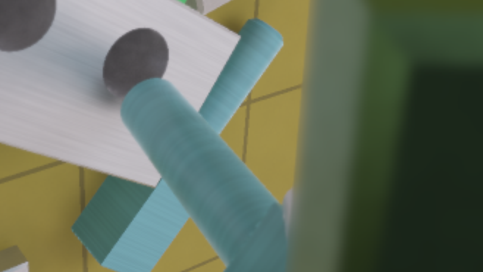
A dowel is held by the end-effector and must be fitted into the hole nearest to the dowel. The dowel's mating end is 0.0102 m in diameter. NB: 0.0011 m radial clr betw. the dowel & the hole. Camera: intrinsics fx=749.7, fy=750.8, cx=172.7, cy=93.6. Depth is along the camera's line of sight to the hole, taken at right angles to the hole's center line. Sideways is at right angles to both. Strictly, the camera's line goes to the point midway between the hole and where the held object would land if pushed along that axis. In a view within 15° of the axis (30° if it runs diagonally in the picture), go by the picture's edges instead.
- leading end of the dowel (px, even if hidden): (147, 102)
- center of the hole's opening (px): (136, 64)
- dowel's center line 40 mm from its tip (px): (277, 265)
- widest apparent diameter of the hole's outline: 77 px
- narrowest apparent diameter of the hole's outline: 59 px
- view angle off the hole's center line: 40°
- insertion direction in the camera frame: [-0.55, -0.41, 0.73]
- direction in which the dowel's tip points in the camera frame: [-0.42, -0.48, 0.77]
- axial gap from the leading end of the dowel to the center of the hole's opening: 0.004 m
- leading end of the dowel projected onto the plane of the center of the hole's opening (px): (135, 92)
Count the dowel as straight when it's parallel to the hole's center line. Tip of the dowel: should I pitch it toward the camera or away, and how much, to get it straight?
Toward, 4°
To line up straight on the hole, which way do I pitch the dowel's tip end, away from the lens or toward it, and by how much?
Toward the lens, 4°
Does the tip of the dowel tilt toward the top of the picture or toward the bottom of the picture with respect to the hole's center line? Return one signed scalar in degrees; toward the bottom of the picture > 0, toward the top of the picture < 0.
-8
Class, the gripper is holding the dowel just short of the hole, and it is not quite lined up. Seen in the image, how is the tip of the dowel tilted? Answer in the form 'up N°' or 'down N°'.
up 8°
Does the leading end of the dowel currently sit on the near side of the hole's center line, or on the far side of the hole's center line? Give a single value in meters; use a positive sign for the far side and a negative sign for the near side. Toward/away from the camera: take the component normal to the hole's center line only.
0.003
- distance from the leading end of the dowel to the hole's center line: 0.005 m
